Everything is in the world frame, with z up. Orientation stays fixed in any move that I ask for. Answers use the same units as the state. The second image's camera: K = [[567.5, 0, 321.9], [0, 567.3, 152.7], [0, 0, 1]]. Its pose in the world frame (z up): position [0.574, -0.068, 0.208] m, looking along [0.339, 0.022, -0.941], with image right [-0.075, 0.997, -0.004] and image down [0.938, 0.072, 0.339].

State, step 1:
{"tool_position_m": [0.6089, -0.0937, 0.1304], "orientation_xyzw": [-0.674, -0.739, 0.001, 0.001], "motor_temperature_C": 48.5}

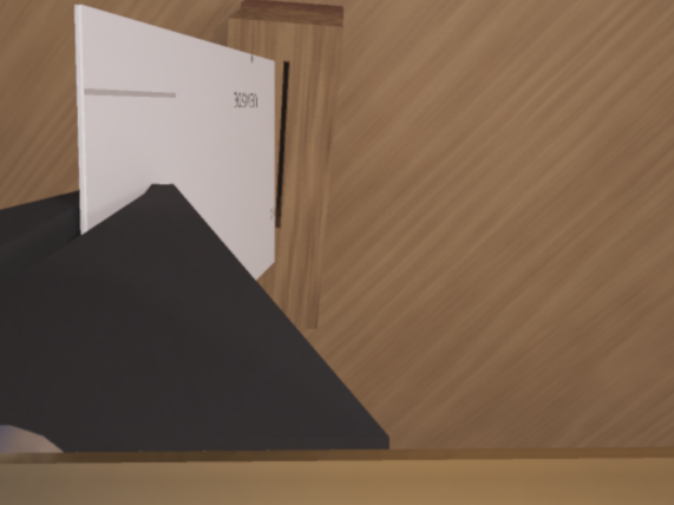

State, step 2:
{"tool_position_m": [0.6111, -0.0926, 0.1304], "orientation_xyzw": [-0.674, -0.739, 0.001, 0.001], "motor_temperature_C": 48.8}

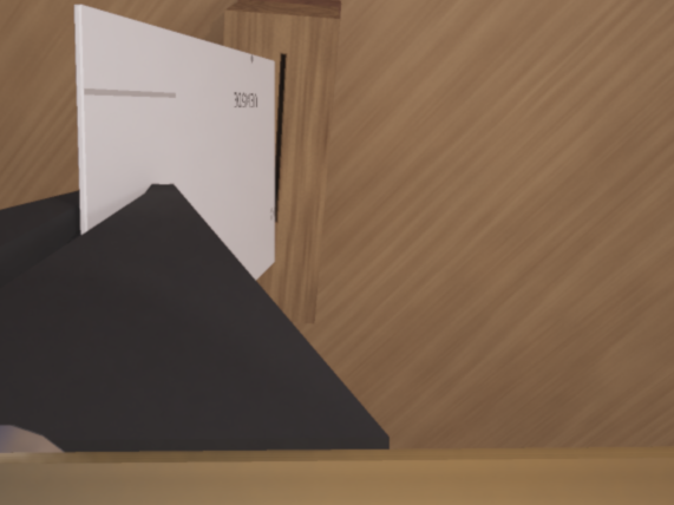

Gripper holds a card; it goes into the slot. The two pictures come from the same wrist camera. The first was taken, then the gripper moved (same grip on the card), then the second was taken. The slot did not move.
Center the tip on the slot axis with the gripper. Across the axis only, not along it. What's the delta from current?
[0.0021, -0.0001, 0.0000]

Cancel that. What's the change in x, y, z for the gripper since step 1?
[0.0022, 0.0011, 0.0000]
